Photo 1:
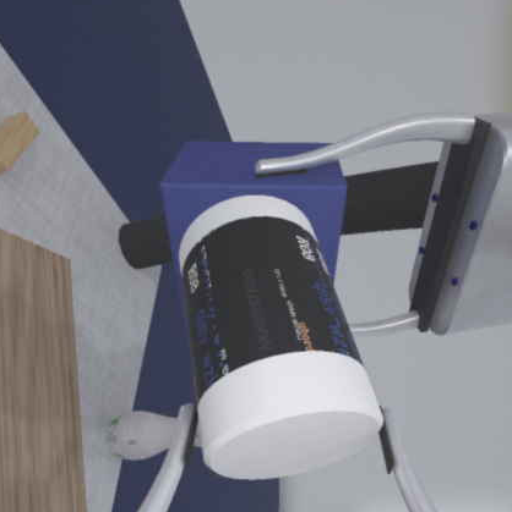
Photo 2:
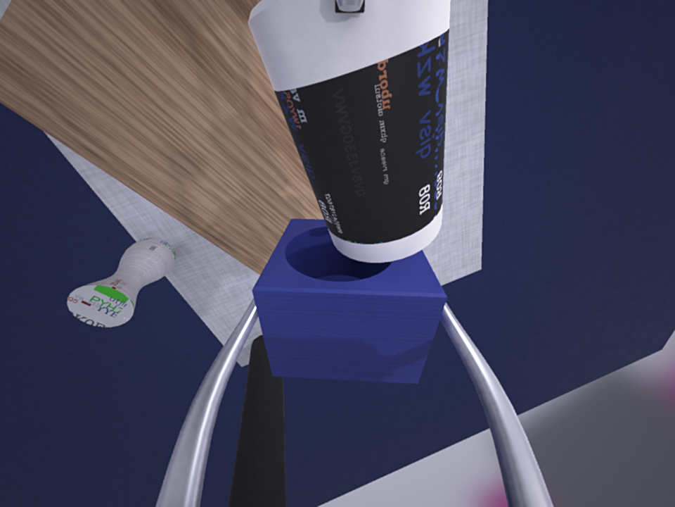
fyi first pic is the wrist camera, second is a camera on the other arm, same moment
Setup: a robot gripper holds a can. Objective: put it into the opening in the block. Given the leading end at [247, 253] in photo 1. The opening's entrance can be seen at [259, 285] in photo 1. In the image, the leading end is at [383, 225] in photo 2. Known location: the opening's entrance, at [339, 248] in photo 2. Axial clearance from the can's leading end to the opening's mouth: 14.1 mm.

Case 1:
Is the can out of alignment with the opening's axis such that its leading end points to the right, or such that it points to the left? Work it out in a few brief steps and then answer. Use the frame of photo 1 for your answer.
Leading end at [247, 253]
50 mm back along its center line: [268, 336]
If it were straight, that would be at [239, 314]
The difference has a component of 31.1 px to the right
At about 2.5 px/mm, that's 31.1 / 2.5 = 12.4 mm
Its back end leans asin(12.4 / 50) = 14° that way, so its leading end points to the left
So: Left
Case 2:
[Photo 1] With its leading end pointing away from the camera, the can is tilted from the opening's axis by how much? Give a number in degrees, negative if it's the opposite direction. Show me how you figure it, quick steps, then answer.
Leading end at [247, 253]
50 mm back along its center line: [268, 336]
If it were straight, that would be at [239, 314]
The difference has a component of 24.3 px further from the camera
At about 2.01 px/mm, that's 24.3 / 2.01 = 12.1 mm
Its back end leans asin(12.1 / 50) = 14° that way, so its leading end points nearer to the camera
So: -14
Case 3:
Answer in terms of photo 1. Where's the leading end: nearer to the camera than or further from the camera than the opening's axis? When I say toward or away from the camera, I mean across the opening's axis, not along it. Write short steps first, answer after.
Photo 1: leading end at [247, 253], opening at [259, 285]
Photo 2: leading end at [383, 225], opening at [339, 248]
Let g be the gap along the axis, d the offset away from photo 1's camera, and s the offset to the right in photo 1
s ≈ -7.7 mm
In photo 1 it looks -14.7 mm out along the axis: 0.52 g + 0.85 d + 0.03 s = -14.7
In photo 2 it looks 14.2 mm out along the axis: 0.86 g + 0.07 d - 0.5 s = 14.2
Solving: g = 14.1 mm, d = -25.7 mm
So: Nearer
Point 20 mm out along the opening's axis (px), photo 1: [257, 306]
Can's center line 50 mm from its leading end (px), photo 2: [368, 140]
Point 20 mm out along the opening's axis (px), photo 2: [339, 218]
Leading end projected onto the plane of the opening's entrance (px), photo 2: [380, 245]
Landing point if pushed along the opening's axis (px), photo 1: [249, 240]
